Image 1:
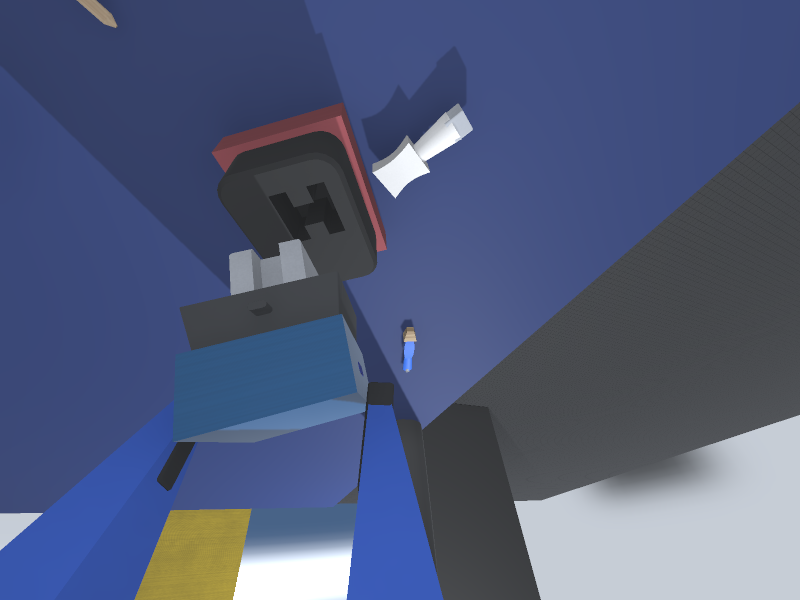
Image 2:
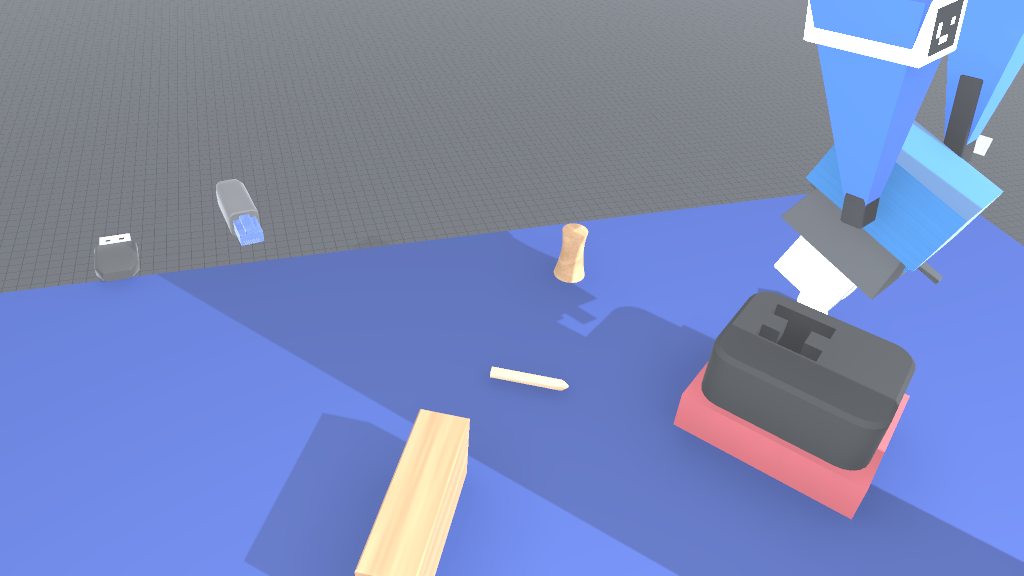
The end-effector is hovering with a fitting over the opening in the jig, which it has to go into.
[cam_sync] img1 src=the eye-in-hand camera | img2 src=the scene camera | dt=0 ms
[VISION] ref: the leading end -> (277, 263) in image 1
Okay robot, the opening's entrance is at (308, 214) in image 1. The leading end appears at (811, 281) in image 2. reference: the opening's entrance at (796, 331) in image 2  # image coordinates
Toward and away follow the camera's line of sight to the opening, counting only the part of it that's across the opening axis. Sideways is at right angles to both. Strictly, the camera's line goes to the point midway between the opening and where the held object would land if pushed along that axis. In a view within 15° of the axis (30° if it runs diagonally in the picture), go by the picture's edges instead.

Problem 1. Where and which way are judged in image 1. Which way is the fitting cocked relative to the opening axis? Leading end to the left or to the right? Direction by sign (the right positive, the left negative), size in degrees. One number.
-16.6
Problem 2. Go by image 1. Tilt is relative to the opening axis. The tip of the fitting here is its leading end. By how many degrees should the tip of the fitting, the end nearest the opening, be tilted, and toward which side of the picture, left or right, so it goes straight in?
16.6° to the right
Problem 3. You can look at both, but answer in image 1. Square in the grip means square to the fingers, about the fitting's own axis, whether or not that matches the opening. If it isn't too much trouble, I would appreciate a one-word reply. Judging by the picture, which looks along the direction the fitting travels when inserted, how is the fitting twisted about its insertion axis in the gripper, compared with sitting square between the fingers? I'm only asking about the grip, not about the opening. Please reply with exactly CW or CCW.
CCW
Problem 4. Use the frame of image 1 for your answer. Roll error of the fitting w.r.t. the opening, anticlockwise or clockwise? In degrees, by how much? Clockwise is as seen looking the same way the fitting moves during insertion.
9.2° clockwise
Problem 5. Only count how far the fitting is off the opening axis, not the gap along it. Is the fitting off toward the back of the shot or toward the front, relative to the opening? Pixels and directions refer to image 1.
Toward the back
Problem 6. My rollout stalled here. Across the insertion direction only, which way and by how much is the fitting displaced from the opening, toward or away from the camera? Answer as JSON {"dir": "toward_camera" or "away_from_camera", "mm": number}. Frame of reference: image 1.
{"dir": "away_from_camera", "mm": 5.3}
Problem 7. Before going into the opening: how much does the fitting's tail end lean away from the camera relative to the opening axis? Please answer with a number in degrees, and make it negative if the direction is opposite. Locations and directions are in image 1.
11.8
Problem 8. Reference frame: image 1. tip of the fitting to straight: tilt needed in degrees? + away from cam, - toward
+11.8°
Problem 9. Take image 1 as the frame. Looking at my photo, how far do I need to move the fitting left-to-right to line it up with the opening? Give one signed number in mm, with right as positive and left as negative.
+7.3 mm
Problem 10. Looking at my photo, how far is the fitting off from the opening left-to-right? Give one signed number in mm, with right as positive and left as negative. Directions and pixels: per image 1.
-7.3 mm
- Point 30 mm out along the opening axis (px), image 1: (300, 256)
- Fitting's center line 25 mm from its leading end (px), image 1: (284, 320)
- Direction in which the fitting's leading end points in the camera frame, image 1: [-0.26, -0.88, 0.39]
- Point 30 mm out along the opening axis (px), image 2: (818, 273)
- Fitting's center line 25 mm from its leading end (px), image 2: (856, 234)
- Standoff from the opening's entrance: 31.3 mm
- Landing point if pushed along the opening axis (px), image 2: (787, 342)
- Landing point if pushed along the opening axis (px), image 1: (290, 218)
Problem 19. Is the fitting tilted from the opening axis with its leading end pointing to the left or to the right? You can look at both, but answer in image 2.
Left
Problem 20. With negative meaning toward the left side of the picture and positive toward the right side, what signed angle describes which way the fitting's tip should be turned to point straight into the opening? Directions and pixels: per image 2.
+19.9°
